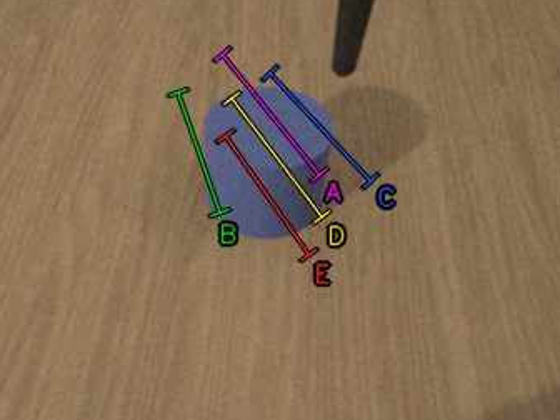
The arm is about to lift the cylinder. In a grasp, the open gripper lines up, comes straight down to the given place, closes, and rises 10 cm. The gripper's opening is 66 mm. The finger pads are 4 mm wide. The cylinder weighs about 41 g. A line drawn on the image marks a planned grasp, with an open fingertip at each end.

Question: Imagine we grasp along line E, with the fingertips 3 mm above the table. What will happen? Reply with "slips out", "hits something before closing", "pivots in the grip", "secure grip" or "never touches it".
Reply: secure grip
